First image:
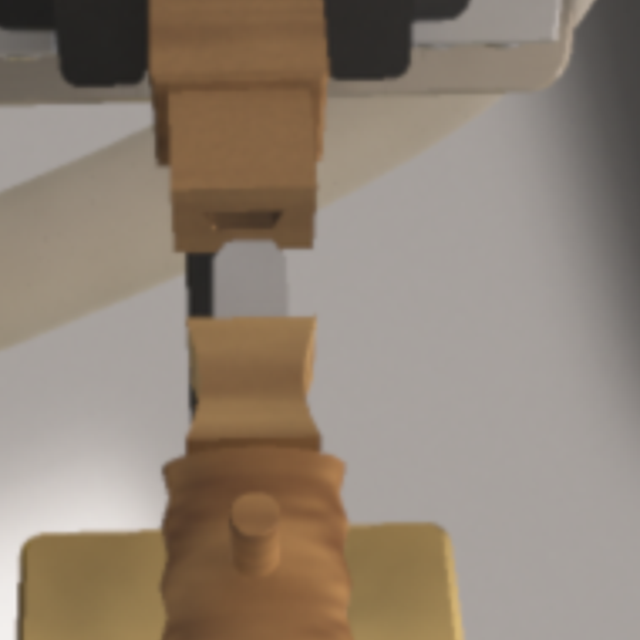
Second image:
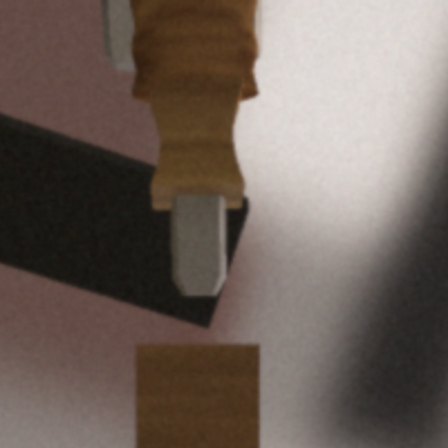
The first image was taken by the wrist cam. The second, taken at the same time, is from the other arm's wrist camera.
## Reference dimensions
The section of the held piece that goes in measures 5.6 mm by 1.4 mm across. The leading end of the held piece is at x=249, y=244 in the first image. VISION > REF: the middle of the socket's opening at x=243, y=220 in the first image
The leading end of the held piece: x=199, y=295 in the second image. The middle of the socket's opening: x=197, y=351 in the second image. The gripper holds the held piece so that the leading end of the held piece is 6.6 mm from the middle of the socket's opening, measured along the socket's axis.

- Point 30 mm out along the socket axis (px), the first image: x=257, y=530
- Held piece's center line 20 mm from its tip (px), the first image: x=253, y=462
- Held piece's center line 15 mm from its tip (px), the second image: x=196, y=148
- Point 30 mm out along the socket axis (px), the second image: x=197, y=47
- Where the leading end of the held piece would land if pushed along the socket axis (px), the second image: x=199, y=358
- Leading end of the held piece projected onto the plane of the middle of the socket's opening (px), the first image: x=246, y=182
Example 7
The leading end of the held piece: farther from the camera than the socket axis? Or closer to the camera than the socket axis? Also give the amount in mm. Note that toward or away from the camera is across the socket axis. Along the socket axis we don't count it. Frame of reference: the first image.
4 mm closer
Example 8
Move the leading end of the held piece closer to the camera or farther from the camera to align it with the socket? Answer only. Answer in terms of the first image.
Farther
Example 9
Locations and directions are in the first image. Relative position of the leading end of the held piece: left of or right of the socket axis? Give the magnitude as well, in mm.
0 mm
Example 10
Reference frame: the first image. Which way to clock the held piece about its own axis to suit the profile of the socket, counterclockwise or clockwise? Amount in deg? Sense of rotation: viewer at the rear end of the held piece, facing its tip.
1° clockwise
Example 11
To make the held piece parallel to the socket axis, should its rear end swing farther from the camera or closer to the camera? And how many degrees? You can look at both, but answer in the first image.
1° closer
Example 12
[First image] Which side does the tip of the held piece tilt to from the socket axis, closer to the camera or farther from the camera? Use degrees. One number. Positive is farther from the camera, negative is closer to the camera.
-1
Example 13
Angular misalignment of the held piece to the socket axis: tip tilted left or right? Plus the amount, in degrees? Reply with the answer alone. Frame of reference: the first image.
1° right
